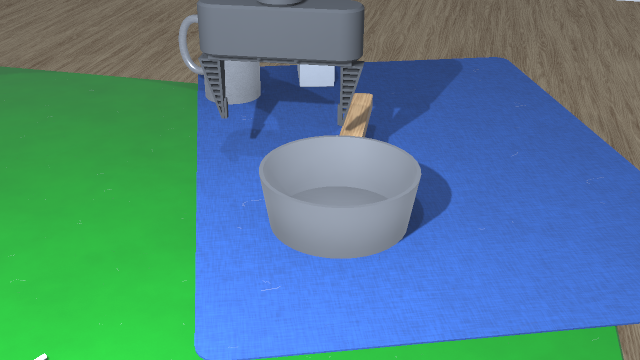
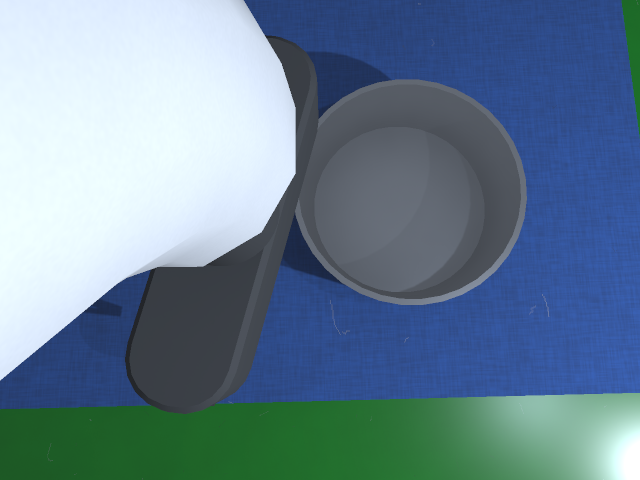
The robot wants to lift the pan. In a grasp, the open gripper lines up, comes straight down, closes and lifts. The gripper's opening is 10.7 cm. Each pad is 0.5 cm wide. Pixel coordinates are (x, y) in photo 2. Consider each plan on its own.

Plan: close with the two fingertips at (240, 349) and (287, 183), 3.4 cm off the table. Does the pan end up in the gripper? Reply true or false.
false

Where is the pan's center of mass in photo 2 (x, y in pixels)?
(388, 198)

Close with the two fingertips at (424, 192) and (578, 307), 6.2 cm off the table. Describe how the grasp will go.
The fingers miss it, and close on air.
